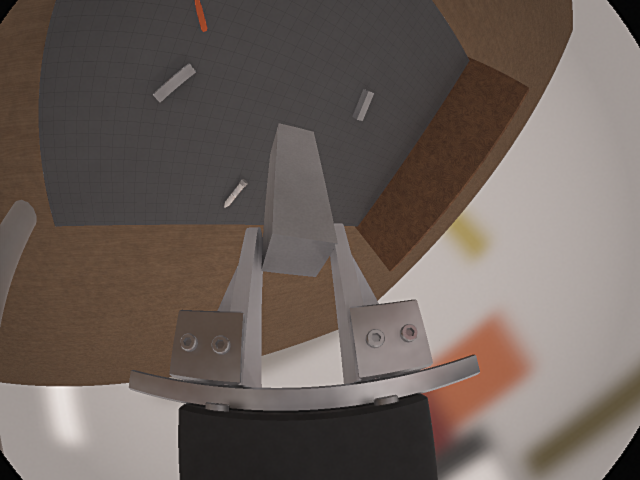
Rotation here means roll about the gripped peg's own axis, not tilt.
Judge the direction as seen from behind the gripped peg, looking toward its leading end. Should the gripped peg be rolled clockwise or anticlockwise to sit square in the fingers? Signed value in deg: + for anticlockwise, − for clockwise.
19
